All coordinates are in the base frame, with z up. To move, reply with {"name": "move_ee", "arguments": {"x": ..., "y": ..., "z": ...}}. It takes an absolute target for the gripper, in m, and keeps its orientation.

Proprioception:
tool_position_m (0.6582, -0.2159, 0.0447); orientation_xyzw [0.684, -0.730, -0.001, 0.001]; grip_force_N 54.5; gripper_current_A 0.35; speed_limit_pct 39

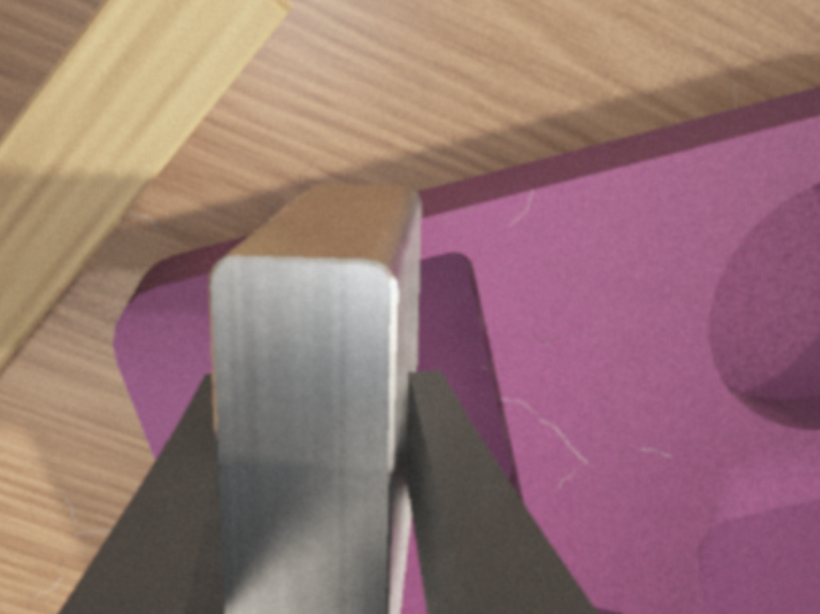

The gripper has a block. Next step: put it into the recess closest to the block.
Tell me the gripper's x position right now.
0.6582 m

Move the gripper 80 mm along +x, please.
{"name": "move_ee", "arguments": {"x": 0.7382, "y": -0.2159, "z": 0.0447}}

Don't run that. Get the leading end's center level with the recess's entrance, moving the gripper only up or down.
{"name": "move_ee", "arguments": {"x": 0.6582, "y": -0.2159, "z": 0.0350}}

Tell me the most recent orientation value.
[0.684, -0.730, -0.001, 0.001]
